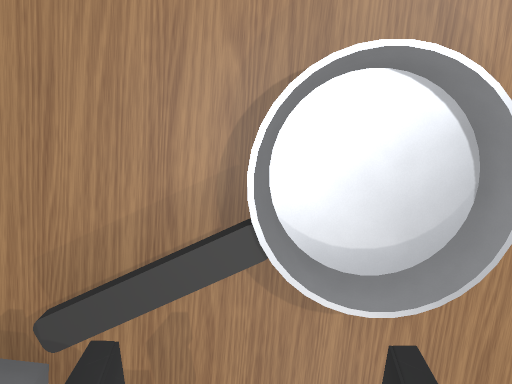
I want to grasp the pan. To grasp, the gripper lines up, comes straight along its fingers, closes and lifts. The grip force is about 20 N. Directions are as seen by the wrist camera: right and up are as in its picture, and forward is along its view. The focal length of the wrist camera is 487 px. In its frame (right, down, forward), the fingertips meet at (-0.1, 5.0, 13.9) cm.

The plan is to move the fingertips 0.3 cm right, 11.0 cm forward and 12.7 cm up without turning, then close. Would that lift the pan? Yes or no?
No

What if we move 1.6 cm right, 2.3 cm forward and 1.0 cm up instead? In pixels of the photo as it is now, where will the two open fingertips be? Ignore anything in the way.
(190, 308) and (415, 312)

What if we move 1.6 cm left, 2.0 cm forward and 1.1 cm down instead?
(88, 377) and (318, 380)

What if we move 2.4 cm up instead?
(122, 279) and (384, 283)

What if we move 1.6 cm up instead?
(122, 308) and (384, 313)

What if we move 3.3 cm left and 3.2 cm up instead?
(7, 253) and (269, 257)

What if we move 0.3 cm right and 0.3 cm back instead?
(132, 367) and (399, 371)

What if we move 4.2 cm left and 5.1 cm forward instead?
(51, 318) and (243, 321)
